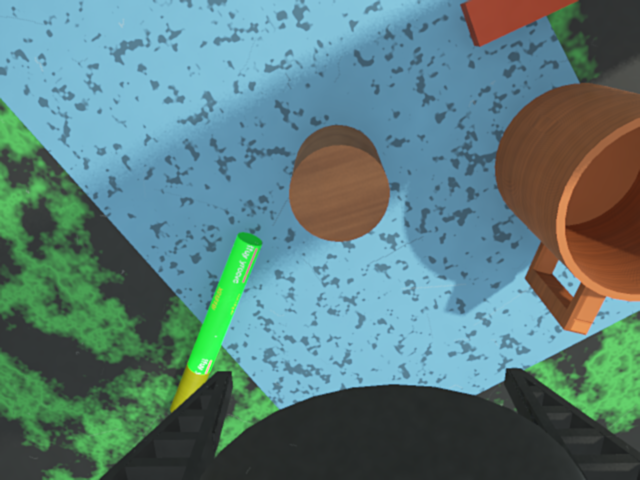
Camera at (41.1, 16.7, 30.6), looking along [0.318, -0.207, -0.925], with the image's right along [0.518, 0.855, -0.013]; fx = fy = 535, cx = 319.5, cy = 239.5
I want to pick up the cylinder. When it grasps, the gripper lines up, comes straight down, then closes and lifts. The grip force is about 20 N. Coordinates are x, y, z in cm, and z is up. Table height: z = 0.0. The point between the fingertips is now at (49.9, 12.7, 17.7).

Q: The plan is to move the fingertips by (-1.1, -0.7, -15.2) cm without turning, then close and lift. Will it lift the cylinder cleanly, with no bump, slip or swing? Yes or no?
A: Yes
